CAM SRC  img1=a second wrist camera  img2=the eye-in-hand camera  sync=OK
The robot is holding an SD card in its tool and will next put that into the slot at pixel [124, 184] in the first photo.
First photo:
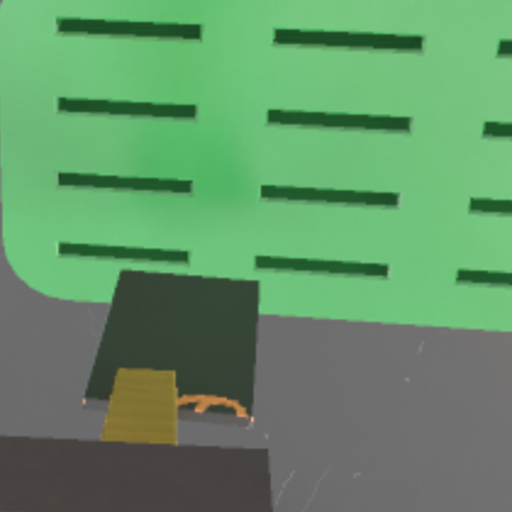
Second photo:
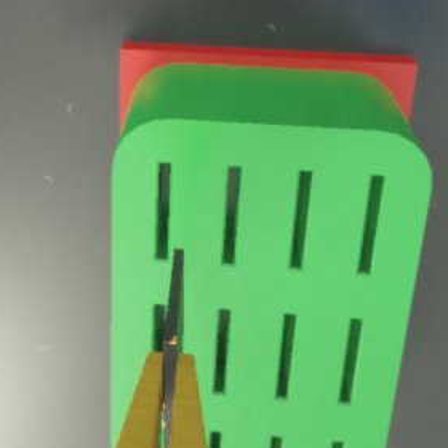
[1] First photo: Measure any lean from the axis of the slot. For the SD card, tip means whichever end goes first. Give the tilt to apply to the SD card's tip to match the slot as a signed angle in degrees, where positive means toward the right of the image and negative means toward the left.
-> -4.5°

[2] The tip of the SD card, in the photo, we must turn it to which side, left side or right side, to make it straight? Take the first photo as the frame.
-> left

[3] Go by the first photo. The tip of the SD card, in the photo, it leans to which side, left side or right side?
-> right

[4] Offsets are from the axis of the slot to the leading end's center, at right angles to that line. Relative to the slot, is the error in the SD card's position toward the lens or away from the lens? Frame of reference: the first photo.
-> Away from the lens

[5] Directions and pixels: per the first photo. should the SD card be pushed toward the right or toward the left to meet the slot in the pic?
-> toward the left

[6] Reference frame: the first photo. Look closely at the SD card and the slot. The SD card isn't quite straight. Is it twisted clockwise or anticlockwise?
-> anticlockwise
